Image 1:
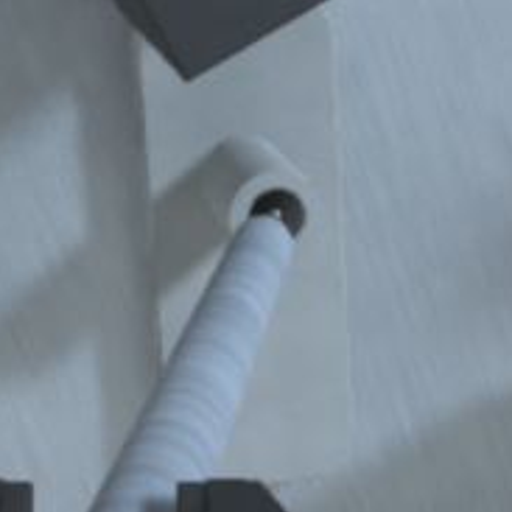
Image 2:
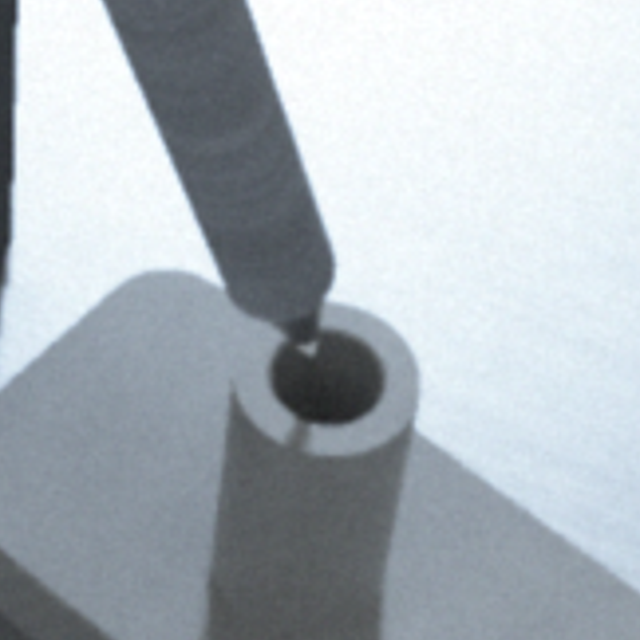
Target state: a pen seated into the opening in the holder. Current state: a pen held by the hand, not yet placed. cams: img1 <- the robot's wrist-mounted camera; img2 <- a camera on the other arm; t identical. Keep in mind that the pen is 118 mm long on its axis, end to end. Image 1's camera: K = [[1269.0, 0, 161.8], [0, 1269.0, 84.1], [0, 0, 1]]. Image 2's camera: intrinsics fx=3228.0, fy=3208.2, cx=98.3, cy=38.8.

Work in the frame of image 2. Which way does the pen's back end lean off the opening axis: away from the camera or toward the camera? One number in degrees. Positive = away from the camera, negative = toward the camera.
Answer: -16
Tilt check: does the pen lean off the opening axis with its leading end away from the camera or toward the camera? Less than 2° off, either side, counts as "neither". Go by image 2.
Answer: Away
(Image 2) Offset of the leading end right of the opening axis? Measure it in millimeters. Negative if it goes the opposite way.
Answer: -1.6
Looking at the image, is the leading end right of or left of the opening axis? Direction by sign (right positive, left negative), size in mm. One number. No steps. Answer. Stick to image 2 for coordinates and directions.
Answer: -1.6
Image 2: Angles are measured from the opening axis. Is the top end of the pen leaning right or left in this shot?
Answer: Left.
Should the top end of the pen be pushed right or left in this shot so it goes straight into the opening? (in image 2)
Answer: Right.
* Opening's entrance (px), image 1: (276, 217)
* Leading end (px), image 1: (276, 213)
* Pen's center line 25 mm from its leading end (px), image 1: (254, 263)
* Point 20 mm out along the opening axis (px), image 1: (308, 255)
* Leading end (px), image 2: (310, 350)
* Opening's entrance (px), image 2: (327, 376)
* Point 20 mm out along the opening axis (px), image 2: (351, 223)
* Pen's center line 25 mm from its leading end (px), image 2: (262, 226)
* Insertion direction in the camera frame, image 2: [-0.04, 0.65, 0.76]
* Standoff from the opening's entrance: 2.9 mm
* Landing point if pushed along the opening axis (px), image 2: (307, 370)
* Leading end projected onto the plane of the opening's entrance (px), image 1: (272, 208)
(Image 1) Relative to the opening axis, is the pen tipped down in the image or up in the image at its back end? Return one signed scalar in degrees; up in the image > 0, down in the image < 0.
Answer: -1
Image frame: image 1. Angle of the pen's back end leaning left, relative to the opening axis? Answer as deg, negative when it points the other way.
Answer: 19
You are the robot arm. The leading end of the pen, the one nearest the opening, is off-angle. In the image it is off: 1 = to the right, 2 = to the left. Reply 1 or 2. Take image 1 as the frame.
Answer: 1
